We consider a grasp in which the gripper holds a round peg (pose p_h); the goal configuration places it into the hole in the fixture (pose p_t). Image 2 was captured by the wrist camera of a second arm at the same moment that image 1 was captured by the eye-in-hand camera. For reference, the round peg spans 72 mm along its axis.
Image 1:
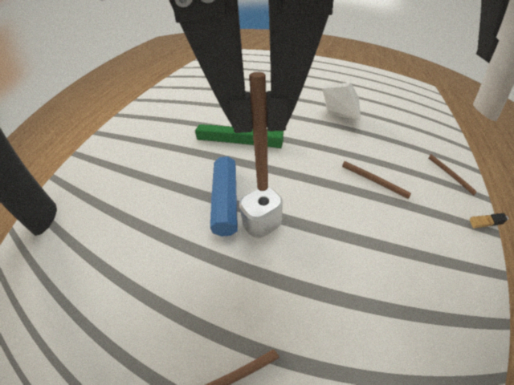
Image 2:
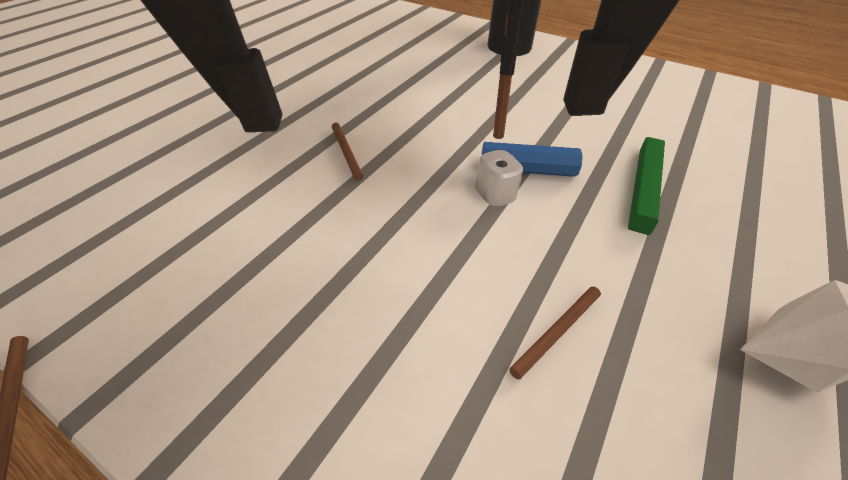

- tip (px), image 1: (262, 187)
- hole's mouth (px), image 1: (263, 200)
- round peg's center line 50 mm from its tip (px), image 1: (259, 118)
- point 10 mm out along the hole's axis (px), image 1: (263, 191)
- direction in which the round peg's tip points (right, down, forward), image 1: [0.05, 0.61, 0.79]
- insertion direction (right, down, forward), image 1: [0.05, 0.64, 0.77]
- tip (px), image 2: (498, 136)
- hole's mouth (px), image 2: (501, 163)
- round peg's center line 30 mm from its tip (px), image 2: (503, 91)
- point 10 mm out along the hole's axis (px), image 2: (503, 150)
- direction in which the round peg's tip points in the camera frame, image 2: [0.03, 0.70, 0.72]
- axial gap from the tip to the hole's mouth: 20 mm
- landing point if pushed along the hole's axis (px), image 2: (493, 162)
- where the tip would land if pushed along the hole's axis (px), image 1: (263, 206)
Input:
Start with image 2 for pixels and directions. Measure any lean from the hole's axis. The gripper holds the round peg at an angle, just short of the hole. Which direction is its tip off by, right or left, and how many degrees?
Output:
Right, 2 degrees
